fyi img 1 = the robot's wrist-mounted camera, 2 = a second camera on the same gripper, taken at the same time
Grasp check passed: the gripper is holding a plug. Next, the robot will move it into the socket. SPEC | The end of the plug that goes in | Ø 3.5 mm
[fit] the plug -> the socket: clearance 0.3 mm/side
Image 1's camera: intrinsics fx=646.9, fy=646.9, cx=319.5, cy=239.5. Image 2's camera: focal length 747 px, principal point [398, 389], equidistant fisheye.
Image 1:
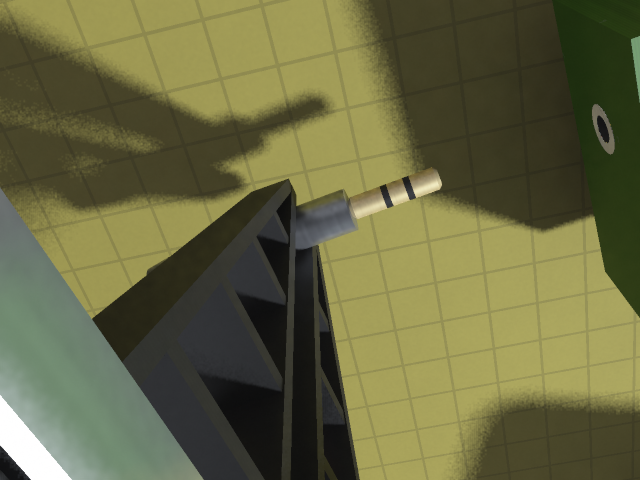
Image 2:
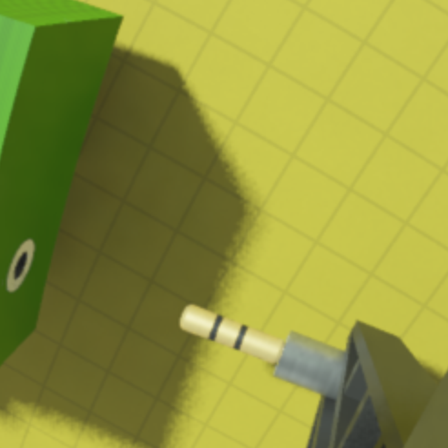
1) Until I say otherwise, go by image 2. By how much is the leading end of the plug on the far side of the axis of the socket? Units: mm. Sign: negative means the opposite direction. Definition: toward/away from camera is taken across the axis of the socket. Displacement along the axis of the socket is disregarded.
2.9
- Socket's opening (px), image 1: [603, 129]
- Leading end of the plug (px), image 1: [439, 177]
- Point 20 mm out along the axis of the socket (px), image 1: [461, 178]
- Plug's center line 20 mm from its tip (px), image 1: [313, 222]
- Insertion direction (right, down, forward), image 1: [0.93, -0.32, -0.16]
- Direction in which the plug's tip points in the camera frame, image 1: [0.93, -0.33, -0.17]
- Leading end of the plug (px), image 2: [183, 315]
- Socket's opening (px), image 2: [20, 265]
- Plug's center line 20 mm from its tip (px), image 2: [323, 369]
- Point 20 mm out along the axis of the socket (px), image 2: [155, 320]
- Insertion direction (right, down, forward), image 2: [-0.91, -0.37, -0.20]
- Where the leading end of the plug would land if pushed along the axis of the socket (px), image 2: [32, 254]
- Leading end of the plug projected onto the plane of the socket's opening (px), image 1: [594, 123]
